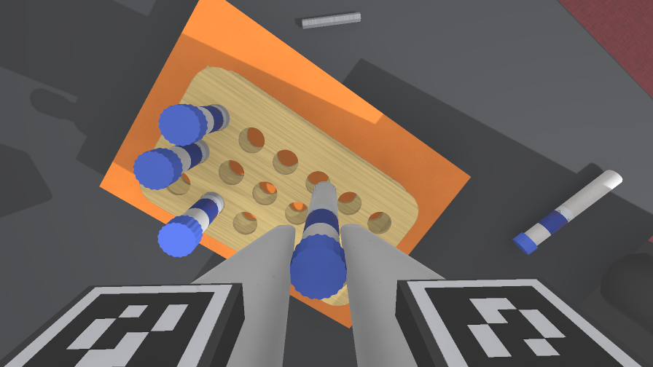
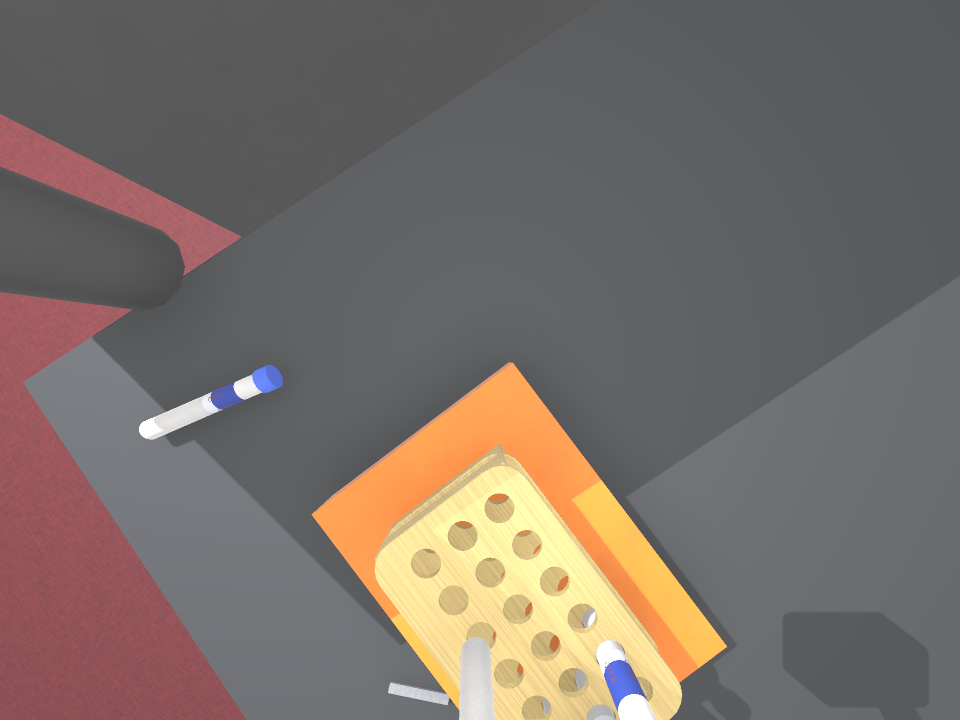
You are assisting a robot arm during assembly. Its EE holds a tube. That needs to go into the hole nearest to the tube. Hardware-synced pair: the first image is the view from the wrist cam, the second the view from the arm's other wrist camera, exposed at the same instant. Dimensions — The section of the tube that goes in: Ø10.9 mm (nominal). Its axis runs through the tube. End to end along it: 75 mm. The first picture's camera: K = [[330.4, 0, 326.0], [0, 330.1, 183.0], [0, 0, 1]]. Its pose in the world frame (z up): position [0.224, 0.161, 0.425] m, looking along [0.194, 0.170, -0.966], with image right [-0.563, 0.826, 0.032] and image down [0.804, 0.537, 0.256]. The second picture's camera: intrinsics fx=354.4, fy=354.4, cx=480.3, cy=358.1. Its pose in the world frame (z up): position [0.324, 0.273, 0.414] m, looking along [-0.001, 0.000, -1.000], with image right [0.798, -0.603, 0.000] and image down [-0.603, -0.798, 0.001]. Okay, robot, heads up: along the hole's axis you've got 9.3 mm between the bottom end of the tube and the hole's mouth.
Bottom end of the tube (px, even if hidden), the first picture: (324, 192)
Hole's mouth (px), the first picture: (318, 183)
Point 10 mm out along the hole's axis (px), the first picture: (318, 189)
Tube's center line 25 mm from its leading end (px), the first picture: (323, 208)
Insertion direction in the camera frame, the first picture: [-0.03, -0.26, 0.97]
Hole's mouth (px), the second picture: (481, 637)
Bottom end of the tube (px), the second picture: (475, 649)
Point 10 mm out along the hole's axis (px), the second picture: (481, 658)
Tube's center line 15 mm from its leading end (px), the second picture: (476, 688)
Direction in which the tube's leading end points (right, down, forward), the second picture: [-0.04, -0.05, 1.00]
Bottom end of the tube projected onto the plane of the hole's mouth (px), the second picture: (475, 630)
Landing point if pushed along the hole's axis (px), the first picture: (324, 186)
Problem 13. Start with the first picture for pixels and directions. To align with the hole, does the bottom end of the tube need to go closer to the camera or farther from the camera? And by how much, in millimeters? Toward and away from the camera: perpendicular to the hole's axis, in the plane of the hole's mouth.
2.0 mm closer
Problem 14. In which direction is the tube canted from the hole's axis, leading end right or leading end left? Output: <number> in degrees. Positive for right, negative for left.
3
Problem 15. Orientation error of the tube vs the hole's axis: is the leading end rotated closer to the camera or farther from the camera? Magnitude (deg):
2° farther
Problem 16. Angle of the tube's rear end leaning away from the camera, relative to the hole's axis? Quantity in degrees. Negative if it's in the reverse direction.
-2
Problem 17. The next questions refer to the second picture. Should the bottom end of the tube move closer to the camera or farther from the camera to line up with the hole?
Farther
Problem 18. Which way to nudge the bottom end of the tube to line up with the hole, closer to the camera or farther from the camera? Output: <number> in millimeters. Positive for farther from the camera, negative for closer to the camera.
2.6
